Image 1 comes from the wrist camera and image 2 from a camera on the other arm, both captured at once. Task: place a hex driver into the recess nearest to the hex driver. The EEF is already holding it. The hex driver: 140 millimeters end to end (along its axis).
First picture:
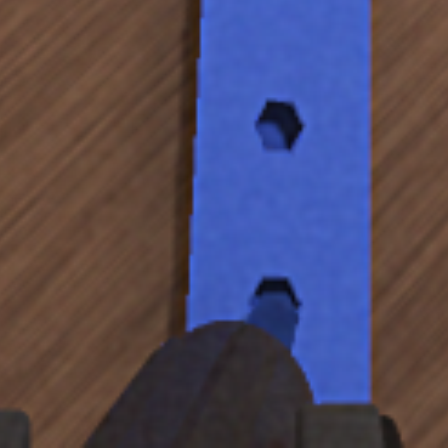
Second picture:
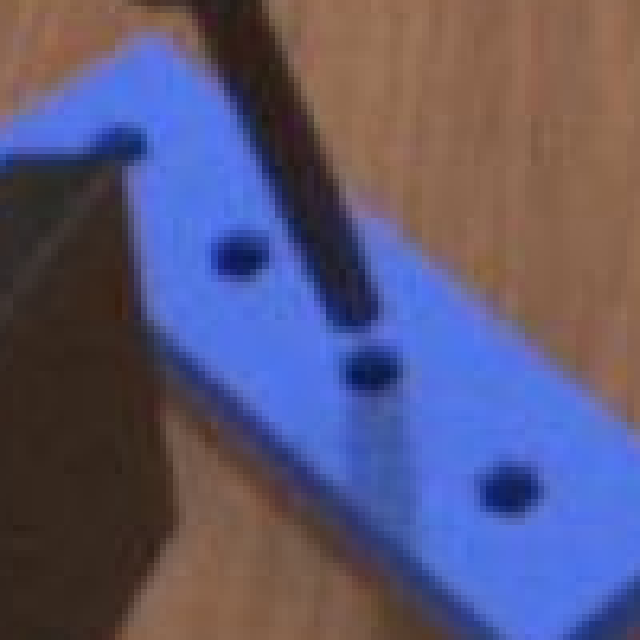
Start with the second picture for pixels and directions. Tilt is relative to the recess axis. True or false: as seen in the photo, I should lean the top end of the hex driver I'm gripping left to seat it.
False
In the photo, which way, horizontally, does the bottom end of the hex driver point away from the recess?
Right
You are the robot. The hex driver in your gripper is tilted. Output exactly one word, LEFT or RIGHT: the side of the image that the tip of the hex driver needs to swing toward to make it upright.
LEFT
